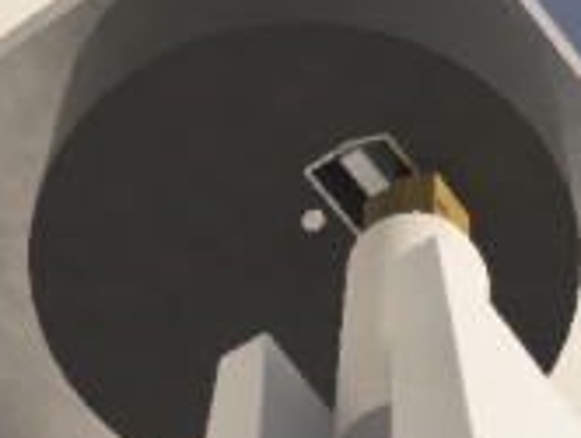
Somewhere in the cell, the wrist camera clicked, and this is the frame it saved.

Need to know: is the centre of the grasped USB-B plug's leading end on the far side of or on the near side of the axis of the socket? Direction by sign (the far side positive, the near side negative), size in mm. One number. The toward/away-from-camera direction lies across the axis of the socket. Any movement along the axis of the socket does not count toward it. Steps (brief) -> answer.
Tip at (420, 211), socket at (369, 182)
Gap along the axis ≈ 1.9 mm
Pushed straight in, it lands at (419, 201)
Its miss has a component of 20.6 px to the far side
Scale that way ≈ 9.13 px/mm
Offset = 20.6 / 9.13 = 2.3 mm
Answer: +2.3

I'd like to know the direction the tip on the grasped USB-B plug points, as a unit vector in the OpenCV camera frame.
[0.06, -0.40, 0.92]

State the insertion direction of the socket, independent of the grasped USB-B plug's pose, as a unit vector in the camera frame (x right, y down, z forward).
[0.02, -0.42, 0.91]

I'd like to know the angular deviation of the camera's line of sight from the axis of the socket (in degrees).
29 degrees

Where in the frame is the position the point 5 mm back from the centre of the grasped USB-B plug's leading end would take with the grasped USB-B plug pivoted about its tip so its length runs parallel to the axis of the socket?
(421, 237)
